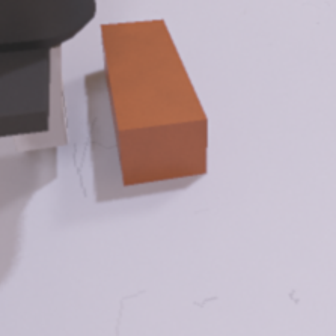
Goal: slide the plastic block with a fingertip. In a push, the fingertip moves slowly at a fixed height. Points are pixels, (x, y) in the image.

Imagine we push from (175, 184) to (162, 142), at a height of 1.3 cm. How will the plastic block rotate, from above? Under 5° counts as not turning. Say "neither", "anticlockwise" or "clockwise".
neither
